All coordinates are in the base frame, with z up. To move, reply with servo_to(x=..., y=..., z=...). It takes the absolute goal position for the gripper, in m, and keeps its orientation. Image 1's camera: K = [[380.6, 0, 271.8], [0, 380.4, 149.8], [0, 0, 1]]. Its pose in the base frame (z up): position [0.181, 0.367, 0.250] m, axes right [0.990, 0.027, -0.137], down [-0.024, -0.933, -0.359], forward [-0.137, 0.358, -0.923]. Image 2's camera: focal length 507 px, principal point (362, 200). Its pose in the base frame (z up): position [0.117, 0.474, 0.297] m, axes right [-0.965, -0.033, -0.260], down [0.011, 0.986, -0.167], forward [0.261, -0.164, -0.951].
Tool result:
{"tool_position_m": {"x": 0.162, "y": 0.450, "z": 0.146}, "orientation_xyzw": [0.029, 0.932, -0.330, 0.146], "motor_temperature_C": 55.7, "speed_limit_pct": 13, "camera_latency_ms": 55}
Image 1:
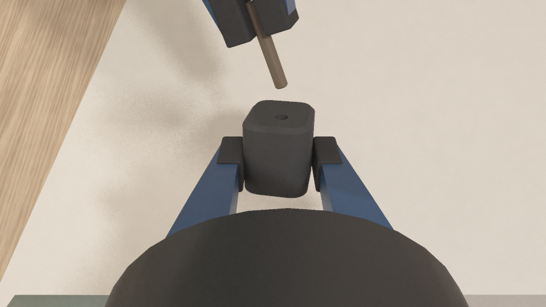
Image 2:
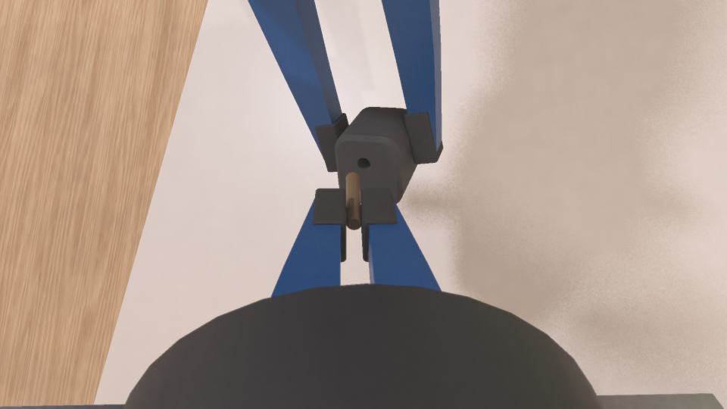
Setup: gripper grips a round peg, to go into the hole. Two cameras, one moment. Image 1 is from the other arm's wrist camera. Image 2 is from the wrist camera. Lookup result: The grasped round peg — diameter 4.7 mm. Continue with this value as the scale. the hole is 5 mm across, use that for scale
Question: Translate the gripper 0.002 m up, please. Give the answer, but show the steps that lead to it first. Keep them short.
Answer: Now at {"x": 0.162, "y": 0.450, "z": 0.146}
Move by {"x": 0.000, "y": 0.000, "z": 0.002}
x: 0.162 + 0.000 = 0.162
y: 0.450 + 0.000 = 0.450
z: 0.146 + 0.002 = 0.148
Final answer: servo_to(x=0.162, y=0.450, z=0.148)
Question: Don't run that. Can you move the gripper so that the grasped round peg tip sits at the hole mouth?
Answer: servo_to(x=0.161, y=0.443, z=0.136)
